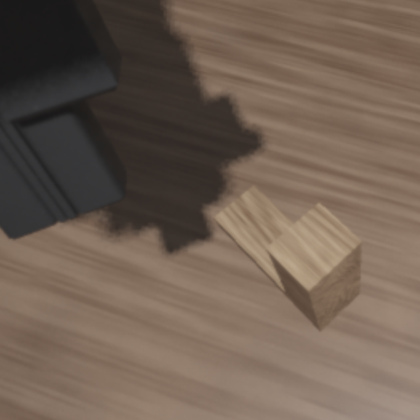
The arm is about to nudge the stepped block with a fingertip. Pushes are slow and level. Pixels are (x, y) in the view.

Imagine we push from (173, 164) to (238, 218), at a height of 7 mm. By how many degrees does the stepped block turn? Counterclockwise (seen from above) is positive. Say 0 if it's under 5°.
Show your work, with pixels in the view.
In the view, it goes mostly right.
The center of mass is at (304, 263). Projected to the push's height, it's at (308, 277).
The push's line passes through the center of mass.
Pushing right, through the center of mass, slides it with almost no turn.
Answer: 0
